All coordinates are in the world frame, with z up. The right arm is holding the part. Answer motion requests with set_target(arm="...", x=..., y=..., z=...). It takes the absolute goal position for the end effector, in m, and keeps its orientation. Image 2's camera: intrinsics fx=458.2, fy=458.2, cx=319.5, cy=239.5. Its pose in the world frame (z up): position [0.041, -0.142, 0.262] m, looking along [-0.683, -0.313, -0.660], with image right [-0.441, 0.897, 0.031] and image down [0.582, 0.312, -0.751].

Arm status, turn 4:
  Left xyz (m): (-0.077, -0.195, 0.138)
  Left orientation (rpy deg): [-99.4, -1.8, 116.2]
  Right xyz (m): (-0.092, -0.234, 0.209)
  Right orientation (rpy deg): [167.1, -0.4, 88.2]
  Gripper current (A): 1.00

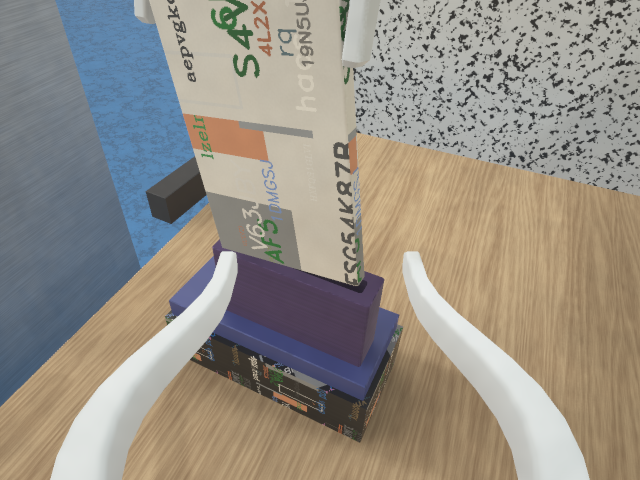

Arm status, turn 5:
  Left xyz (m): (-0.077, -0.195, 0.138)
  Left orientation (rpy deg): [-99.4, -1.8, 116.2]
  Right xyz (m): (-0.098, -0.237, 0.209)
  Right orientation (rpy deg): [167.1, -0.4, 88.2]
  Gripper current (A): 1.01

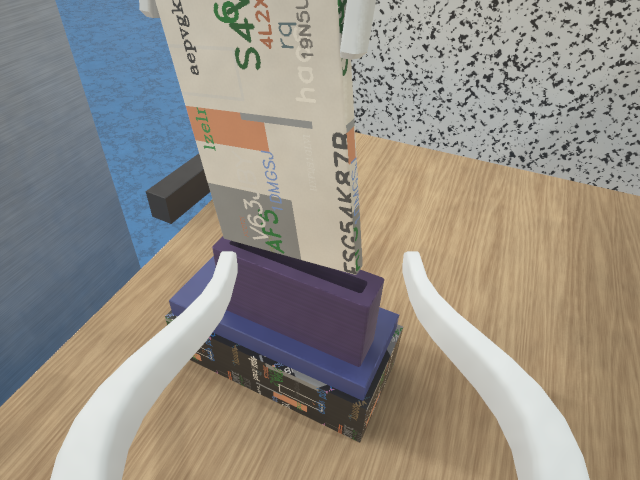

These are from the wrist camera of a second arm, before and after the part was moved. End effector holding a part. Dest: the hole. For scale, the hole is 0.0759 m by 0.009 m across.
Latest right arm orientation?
[167.1, -0.4, 88.2]

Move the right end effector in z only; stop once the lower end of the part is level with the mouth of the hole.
set_target(arm="right", x=-0.098, y=-0.237, z=0.197)

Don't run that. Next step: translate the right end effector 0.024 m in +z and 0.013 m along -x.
set_target(arm="right", x=-0.111, y=-0.237, z=0.233)
